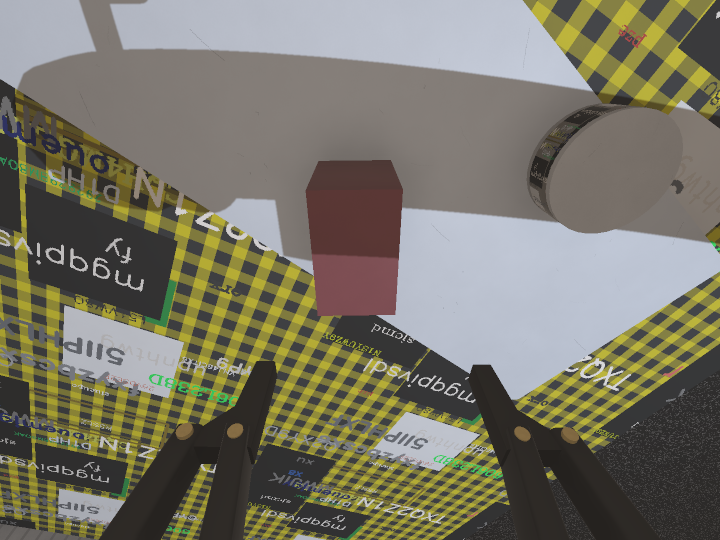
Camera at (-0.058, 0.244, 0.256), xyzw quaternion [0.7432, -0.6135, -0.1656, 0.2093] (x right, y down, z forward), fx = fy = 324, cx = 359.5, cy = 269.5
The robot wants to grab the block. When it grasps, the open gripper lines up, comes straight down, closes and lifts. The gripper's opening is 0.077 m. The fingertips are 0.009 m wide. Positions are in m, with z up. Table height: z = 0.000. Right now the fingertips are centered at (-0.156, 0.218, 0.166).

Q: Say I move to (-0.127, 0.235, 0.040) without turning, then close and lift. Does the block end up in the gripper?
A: Yes.

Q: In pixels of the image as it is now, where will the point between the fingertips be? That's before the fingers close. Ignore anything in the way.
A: (350, 193)

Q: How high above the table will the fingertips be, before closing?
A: 0.040 m
